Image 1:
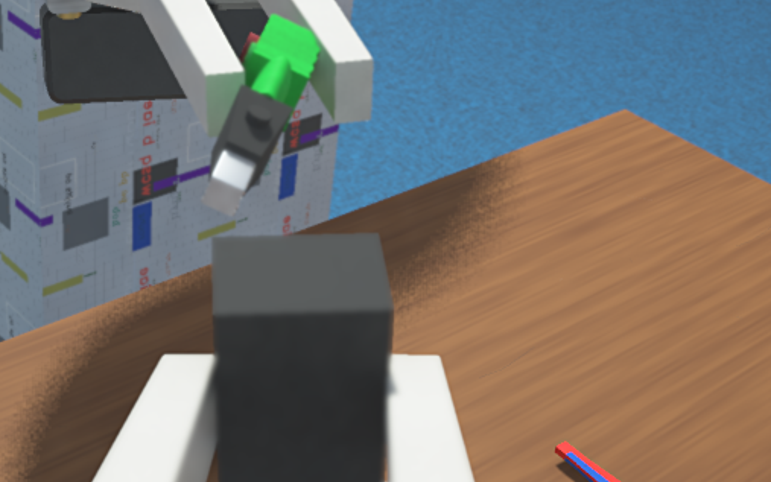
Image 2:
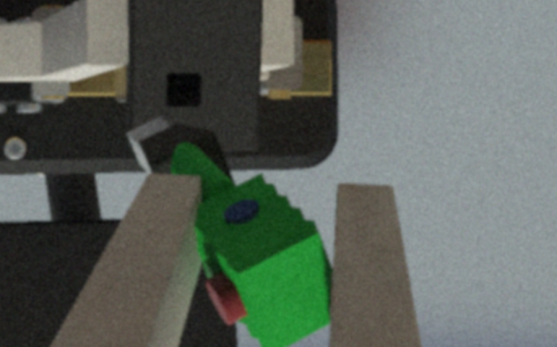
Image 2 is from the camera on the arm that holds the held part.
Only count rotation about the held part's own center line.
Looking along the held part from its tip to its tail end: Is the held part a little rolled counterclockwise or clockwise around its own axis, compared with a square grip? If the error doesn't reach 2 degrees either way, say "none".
clockwise
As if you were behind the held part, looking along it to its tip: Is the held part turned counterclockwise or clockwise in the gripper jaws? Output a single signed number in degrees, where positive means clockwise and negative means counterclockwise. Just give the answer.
-22
